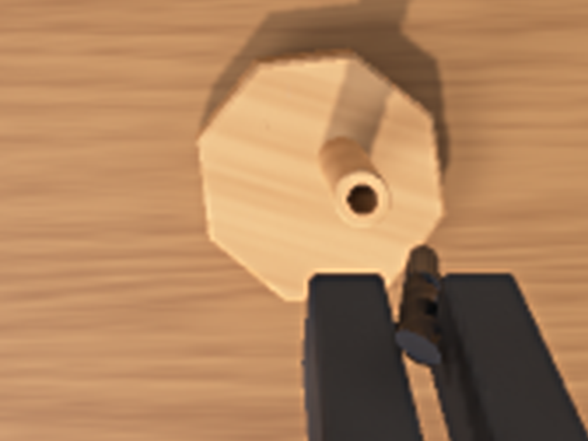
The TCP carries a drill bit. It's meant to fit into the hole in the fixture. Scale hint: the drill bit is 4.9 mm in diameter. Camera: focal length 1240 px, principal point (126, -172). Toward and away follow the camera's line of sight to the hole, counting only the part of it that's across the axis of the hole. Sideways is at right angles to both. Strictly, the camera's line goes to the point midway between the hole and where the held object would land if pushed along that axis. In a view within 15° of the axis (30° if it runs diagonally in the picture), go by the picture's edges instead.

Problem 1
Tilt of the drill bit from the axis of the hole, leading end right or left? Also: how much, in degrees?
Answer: right, 4 degrees
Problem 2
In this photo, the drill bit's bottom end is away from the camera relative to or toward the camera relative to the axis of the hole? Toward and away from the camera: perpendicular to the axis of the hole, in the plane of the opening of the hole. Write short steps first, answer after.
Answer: Leading end at (423, 261), hole at (362, 199)
Gap along the axis ≈ 12.6 mm
Pushed straight in, it lands at (409, 239)
Its miss has a component of 58.5 px away from the camera
Scale that way ≈ 6.25 px/mm
Offset = 58.5 / 6.25 = 9.4 mm
Answer: away
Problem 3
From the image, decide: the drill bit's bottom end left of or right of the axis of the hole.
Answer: right
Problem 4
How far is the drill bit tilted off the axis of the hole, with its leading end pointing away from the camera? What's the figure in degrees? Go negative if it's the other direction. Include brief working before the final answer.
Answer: If it were straight, the drill bit would be seen about 18° from end-on
It's seen about 6° from end-on
Its rear end leans 18 - 6 = 12° toward the camera, so its leading end points away from the camera
Answer: 12
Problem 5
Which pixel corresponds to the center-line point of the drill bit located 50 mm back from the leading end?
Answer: (420, 311)
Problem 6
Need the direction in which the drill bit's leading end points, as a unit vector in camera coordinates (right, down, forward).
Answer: [0.23, 0.21, 0.95]
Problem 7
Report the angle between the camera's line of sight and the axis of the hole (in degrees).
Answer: 14 degrees
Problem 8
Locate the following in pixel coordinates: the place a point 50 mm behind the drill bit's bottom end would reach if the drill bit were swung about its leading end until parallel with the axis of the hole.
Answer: (500, 384)
